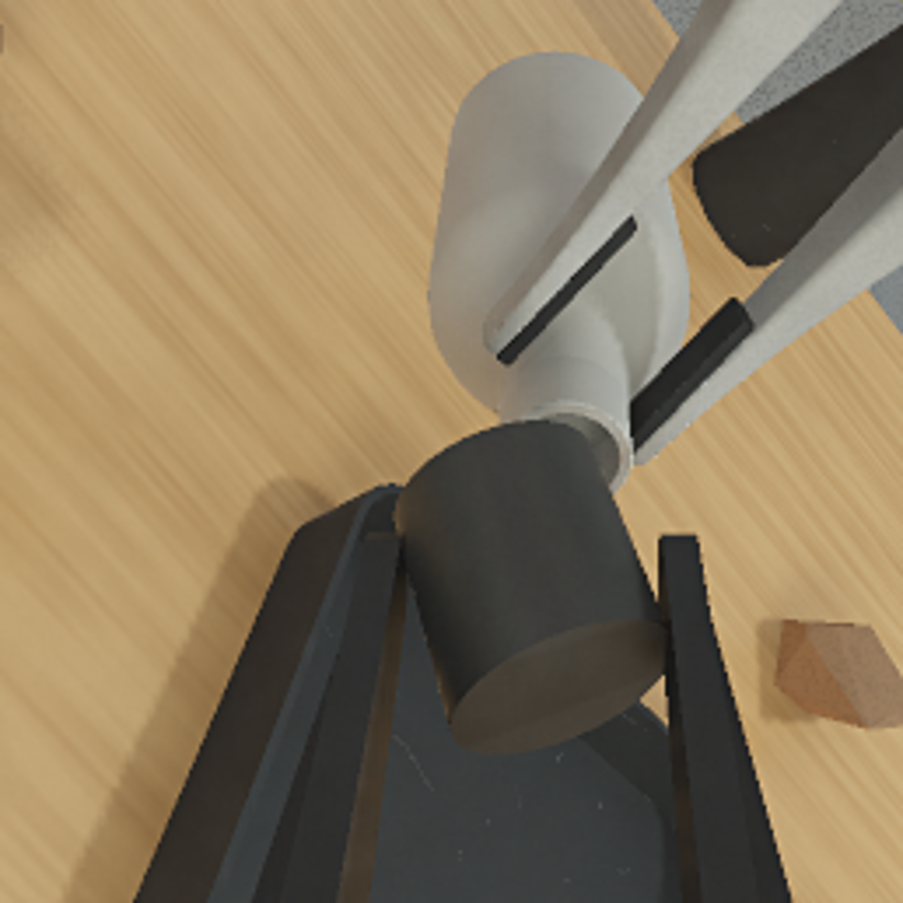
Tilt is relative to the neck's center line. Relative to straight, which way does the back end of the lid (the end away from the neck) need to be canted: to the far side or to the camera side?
Camera side

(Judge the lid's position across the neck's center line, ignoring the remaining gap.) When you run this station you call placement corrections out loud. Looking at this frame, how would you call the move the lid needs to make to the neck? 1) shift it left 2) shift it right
2

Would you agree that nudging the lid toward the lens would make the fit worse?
Yes

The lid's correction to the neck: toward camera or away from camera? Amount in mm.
Away from camera, 13.5 mm.

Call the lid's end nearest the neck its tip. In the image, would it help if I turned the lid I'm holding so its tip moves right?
Yes
